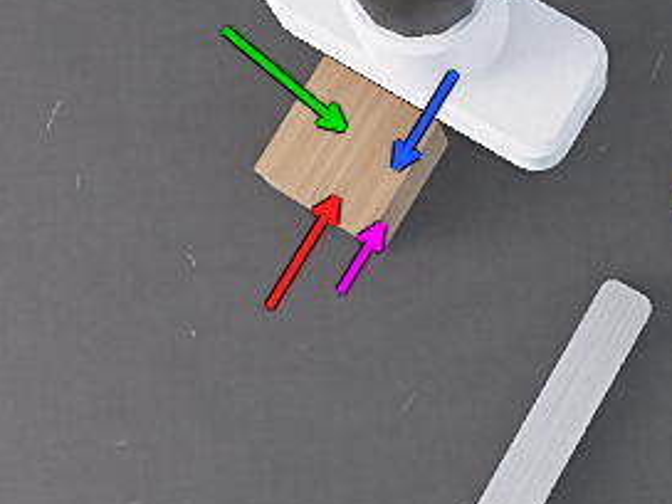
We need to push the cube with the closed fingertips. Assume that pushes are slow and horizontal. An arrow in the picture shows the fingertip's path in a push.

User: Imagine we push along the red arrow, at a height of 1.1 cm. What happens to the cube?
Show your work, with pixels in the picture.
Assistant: The push goes from (270, 305) to (335, 200).
In the picture, it goes mostly up.
The center of mass is at (354, 155). Projected to the push's height, it's at (358, 161).
The push's line passes through the center of mass.
Pushing up, through the center of mass, slides it with almost no turn.
Answer: It slides along with almost no turn.
